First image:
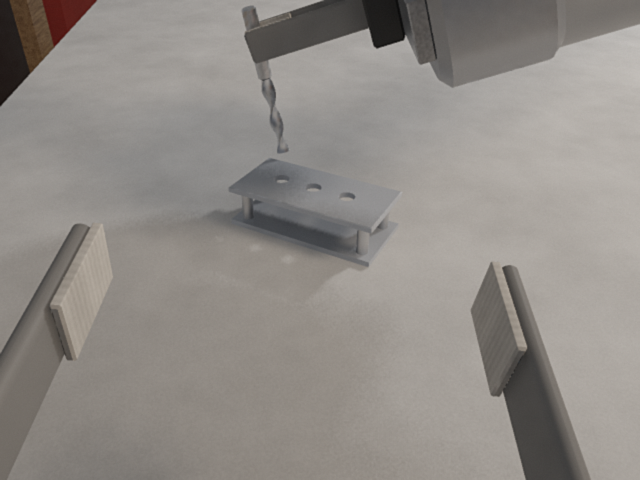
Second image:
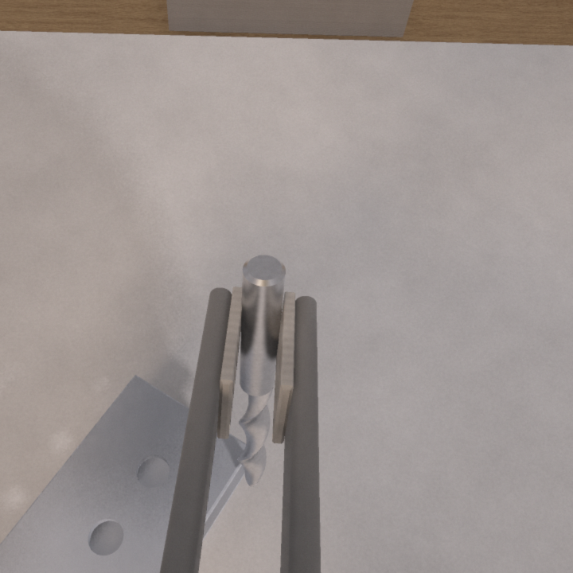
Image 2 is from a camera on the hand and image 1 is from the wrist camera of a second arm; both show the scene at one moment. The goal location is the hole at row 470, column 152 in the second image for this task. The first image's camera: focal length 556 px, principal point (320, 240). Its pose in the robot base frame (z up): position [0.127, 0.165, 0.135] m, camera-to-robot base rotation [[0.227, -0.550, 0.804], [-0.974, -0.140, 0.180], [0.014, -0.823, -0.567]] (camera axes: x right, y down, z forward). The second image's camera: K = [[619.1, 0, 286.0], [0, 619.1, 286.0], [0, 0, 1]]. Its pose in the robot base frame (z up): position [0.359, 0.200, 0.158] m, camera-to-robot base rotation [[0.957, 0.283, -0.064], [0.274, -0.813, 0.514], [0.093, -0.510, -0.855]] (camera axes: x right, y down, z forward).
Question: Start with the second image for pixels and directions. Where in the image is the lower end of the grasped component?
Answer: (250, 473)
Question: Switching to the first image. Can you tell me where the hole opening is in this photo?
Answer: (281, 178)
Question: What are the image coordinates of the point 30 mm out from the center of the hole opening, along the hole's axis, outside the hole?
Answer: (279, 113)
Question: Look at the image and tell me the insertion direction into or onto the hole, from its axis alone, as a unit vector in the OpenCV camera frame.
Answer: [-0.01, 0.82, 0.57]
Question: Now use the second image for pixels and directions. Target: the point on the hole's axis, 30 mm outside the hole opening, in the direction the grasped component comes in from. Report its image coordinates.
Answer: (137, 427)
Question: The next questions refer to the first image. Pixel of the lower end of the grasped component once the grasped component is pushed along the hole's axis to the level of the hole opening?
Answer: (283, 157)
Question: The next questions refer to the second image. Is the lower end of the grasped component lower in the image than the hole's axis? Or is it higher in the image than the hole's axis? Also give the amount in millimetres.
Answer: lower, 0.8 mm
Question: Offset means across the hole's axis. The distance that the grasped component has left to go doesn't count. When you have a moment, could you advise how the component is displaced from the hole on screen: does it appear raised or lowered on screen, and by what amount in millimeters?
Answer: Lowered, 0.8 mm
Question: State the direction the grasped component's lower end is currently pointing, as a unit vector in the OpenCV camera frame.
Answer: [-0.07, 0.67, 0.74]
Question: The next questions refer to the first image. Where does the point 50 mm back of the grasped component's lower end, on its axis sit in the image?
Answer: (257, 44)
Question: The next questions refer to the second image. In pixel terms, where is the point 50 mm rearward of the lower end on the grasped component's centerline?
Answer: (260, 333)
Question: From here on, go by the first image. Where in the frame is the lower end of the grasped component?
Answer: (283, 151)
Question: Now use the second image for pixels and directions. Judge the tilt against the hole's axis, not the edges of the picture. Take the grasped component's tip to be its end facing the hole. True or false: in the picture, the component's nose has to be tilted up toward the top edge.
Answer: True
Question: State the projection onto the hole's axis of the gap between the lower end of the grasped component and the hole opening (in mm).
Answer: 2.8 mm
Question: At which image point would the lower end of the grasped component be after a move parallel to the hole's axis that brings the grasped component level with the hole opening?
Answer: (250, 477)
